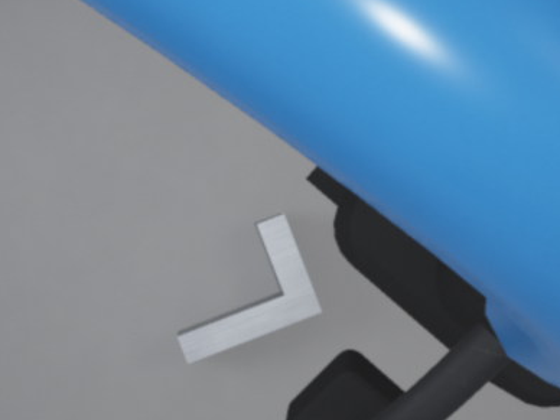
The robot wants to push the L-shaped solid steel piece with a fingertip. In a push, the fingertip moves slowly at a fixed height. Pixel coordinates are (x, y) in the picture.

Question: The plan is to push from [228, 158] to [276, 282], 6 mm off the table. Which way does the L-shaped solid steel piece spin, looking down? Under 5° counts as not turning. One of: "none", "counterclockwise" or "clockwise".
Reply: clockwise
